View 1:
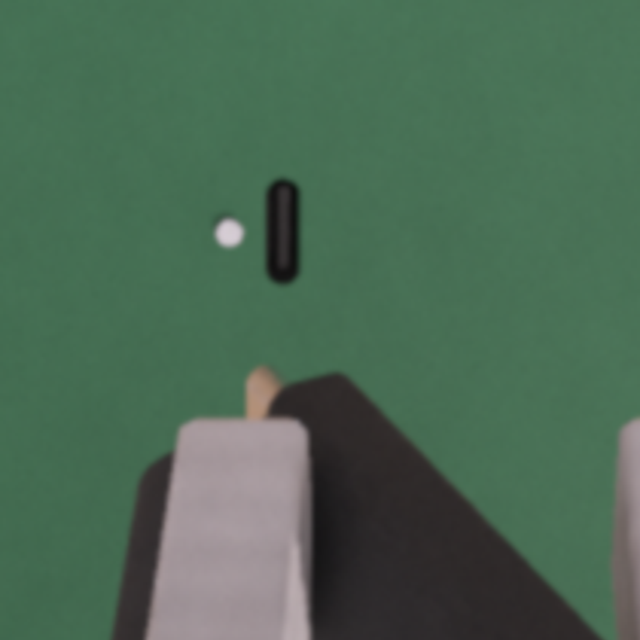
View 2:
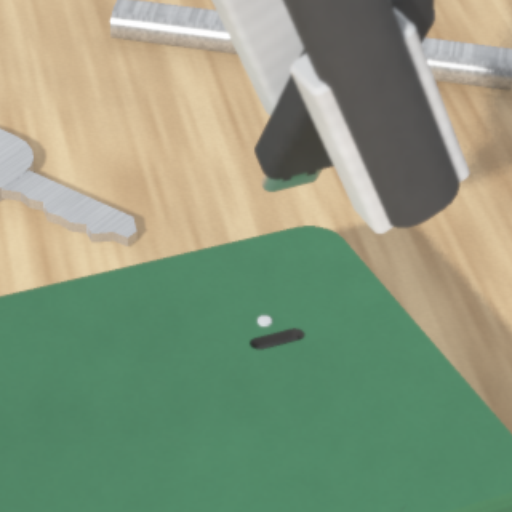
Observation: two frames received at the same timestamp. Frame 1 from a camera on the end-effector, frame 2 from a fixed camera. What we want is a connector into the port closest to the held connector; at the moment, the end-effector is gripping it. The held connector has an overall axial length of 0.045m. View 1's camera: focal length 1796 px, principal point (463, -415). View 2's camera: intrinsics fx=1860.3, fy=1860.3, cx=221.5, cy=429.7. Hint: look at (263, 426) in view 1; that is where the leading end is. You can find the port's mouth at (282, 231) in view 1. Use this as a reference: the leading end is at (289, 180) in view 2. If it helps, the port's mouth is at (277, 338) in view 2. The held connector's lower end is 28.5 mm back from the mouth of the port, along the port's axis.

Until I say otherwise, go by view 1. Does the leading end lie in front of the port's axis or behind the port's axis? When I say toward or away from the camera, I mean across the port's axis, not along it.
Behind
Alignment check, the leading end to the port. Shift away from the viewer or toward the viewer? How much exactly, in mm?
Toward, 1 mm
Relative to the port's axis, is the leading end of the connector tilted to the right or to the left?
Left
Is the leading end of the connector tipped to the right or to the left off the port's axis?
Left
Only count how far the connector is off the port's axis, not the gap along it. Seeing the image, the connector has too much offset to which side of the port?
The right
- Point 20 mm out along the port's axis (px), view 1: (253, 347)
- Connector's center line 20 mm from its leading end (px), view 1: (404, 597)
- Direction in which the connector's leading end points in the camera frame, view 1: [-0.48, -0.05, 0.88]
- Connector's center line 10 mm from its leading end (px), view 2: (309, 142)
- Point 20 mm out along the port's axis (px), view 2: (287, 224)
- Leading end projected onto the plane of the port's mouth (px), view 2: (275, 347)
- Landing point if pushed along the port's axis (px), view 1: (302, 246)
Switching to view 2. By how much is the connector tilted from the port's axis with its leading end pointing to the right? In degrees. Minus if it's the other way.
-12.8
